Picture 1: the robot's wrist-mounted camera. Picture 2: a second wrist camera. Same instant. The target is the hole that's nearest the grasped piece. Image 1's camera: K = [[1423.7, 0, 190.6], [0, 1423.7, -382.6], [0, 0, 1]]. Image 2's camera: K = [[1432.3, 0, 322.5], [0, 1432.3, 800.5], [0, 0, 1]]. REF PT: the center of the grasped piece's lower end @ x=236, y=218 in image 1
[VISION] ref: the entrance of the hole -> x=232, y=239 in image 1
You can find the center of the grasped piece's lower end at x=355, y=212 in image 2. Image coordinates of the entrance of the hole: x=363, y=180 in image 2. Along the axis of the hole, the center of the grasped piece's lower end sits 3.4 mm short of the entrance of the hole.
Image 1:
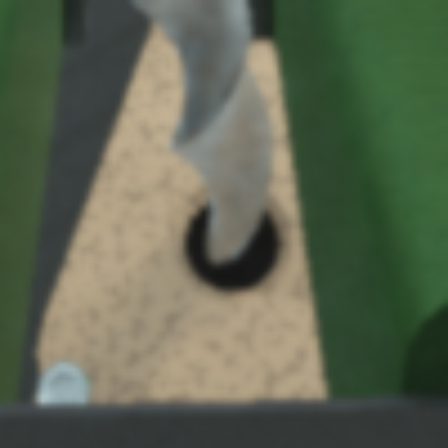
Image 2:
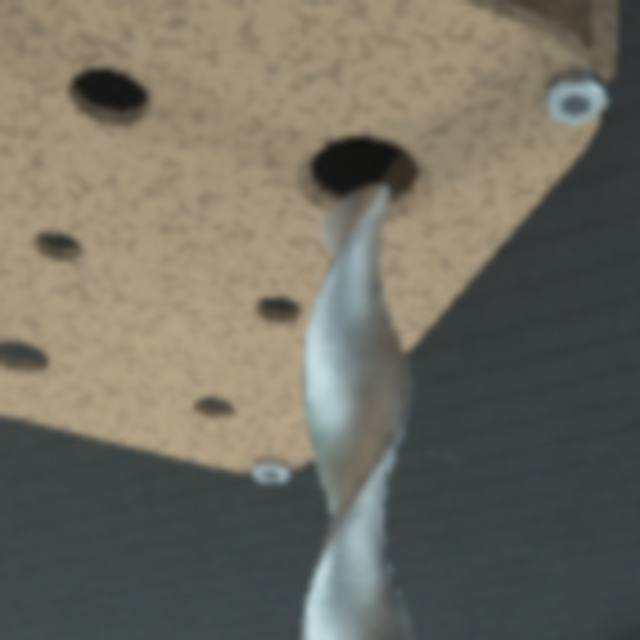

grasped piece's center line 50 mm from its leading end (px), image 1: x=196, y=9
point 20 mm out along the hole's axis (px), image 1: x=232, y=179
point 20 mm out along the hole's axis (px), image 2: x=350, y=333
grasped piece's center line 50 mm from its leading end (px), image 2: x=358, y=624
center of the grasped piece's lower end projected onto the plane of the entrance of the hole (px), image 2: x=357, y=187
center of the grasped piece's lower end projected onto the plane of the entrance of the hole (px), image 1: x=236, y=228
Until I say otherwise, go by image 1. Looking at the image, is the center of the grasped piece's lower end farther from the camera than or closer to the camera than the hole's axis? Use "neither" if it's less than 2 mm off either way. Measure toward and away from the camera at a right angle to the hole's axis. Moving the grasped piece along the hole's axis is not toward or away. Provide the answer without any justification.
neither
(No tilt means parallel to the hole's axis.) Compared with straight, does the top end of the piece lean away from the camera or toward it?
away
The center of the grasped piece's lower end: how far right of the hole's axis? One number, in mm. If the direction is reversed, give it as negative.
0.5
